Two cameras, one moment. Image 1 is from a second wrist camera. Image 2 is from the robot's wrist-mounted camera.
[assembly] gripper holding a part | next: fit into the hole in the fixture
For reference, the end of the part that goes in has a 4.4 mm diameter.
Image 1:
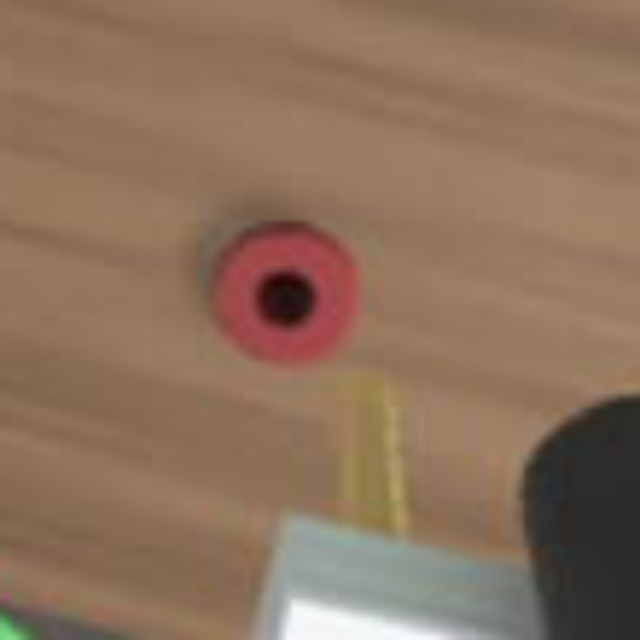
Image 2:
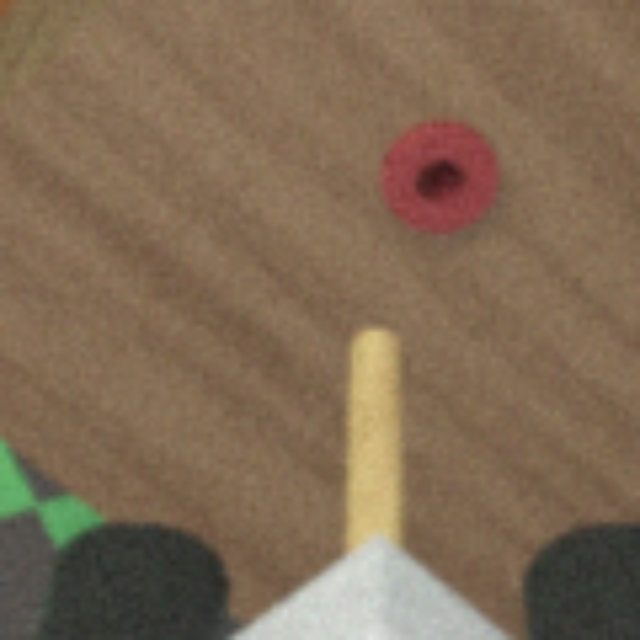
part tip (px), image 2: (375,350)
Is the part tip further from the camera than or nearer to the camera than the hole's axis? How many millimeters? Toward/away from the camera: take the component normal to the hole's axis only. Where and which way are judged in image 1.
nearer, 7.2 mm
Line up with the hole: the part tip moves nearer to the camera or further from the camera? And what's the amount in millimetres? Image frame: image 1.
further, 7.2 mm
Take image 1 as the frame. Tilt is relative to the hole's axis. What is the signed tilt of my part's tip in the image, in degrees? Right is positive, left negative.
-4°
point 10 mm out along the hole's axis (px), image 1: (275,345)
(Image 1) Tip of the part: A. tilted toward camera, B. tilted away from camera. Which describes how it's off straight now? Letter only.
B
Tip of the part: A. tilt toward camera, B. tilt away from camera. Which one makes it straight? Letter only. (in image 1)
A
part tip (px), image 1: (360,395)
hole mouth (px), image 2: (441,182)
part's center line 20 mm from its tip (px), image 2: (375,478)
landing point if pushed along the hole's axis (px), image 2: (348,193)
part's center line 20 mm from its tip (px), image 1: (369,508)
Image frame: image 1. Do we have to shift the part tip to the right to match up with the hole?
no
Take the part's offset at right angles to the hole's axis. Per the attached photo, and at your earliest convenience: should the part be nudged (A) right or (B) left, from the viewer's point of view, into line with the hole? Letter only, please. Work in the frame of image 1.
B
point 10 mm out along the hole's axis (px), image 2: (454,224)
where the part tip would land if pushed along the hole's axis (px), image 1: (379,235)
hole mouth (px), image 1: (284,299)
